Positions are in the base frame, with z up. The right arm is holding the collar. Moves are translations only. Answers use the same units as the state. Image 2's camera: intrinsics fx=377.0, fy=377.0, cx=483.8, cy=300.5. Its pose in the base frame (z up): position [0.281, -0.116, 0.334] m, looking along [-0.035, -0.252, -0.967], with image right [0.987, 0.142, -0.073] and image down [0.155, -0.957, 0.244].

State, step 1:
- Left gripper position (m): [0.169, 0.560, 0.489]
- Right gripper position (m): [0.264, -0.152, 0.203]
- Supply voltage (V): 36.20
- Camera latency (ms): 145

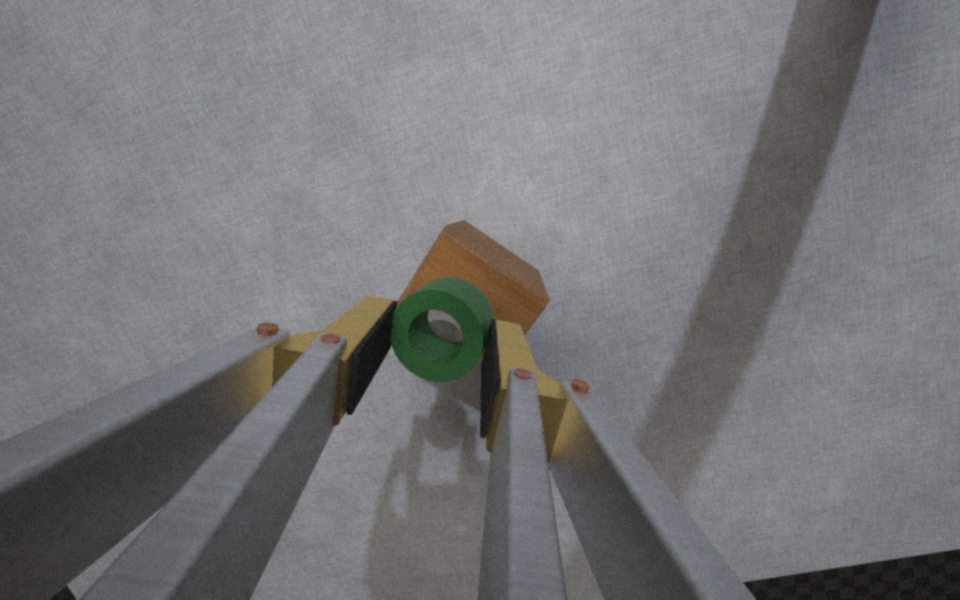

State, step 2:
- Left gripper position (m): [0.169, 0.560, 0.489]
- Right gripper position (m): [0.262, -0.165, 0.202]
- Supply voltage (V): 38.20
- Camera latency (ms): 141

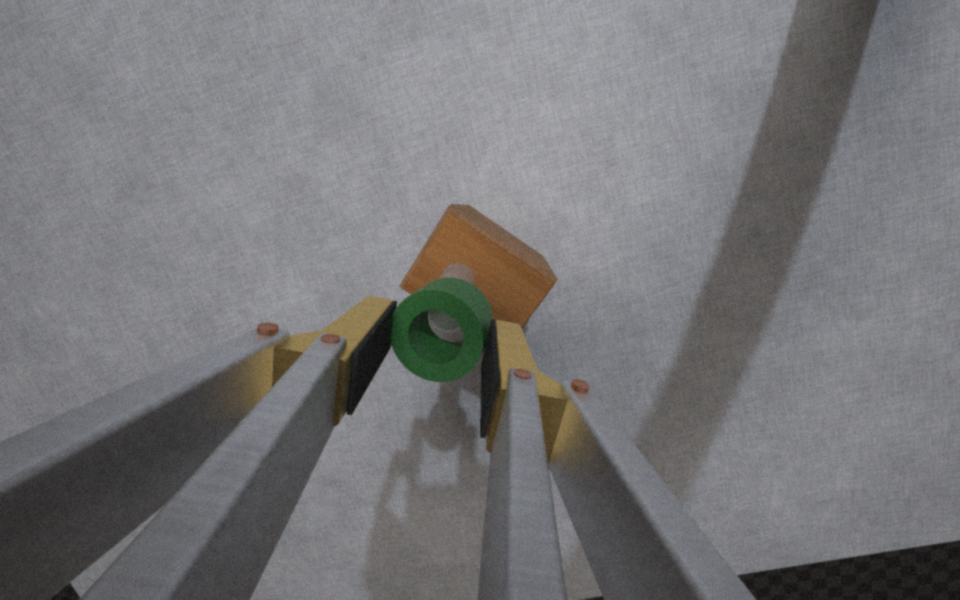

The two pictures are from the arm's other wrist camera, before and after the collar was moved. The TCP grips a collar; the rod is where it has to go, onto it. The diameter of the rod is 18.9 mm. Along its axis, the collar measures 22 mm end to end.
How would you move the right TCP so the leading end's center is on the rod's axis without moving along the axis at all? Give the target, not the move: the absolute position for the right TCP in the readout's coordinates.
[0.260, -0.164, 0.202]

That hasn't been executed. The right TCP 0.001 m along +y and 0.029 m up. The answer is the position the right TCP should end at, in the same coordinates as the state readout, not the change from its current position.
[0.262, -0.164, 0.231]

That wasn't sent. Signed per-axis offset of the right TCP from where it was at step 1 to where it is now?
[-0.002, -0.013, -0.001]
